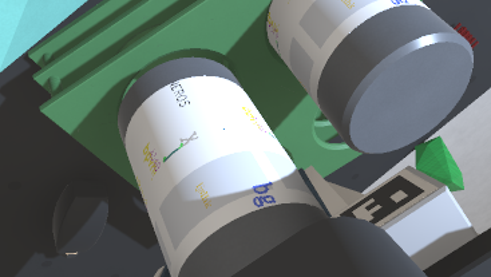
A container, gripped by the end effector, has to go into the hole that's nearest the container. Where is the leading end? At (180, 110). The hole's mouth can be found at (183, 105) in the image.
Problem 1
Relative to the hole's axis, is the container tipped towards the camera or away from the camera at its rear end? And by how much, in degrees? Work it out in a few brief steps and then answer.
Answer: Leading end at (180, 110)
50 mm back along its center line: (224, 197)
If it were straight, that would be at (224, 201)
The difference has a component of 3.3 px towards the camera
At about 1.67 px/mm, that's 3.3 / 1.67 = 2.0 mm
Its rear end leans asin(2.0 / 50) = 2° that way, so its leading end points away from the camera
Final answer: 2° towards
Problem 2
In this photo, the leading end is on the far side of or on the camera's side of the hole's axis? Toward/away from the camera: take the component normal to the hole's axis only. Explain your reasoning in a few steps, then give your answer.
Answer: Leading end at (180, 110), hole at (183, 105)
Gap along the axis ≈ 8.7 mm
Pushed straight in, it lands at (174, 97)
Its miss has a component of 11.7 px towards the camera
Scale that way ≈ 1.77 px/mm
Offset = 11.7 / 1.77 = 6.6 mm
Final answer: camera's side
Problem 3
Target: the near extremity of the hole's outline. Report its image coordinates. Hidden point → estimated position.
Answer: (161, 60)
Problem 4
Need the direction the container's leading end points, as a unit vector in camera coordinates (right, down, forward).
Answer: [-0.39, -0.67, 0.63]
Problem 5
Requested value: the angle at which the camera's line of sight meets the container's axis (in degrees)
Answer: 41
